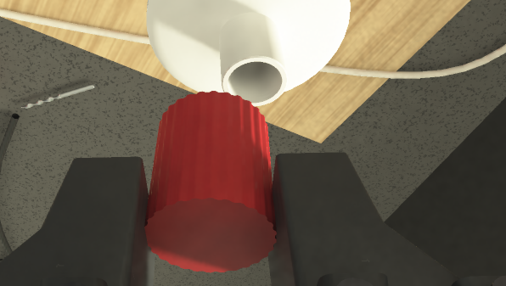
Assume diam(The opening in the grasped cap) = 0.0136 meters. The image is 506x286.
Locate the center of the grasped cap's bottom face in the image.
[213, 132]

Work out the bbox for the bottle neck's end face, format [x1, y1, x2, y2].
[221, 56, 288, 107]

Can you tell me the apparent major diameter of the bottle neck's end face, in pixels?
67 px

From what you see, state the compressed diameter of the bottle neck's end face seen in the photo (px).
50 px

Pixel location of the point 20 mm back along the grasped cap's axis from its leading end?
[209, 234]

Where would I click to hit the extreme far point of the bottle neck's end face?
[255, 107]

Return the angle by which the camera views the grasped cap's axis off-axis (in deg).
45°

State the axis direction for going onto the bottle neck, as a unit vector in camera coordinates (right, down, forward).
[0.00, -0.70, 0.72]

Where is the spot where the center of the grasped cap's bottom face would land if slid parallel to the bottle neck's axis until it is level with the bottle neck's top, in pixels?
[211, 92]

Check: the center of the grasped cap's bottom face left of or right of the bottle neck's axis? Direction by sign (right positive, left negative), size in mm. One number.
-8

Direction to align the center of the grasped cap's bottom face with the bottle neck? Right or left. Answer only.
Right

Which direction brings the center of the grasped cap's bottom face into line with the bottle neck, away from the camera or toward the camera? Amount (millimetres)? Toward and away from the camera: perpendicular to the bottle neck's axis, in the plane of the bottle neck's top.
Toward, 1 mm

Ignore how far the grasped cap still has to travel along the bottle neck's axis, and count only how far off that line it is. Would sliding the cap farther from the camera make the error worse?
Yes

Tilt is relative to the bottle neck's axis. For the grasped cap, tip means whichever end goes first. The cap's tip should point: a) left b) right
a

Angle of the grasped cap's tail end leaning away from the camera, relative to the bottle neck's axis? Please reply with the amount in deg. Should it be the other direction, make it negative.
-1

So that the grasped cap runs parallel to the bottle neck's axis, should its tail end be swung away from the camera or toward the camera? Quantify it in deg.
Away, 1°
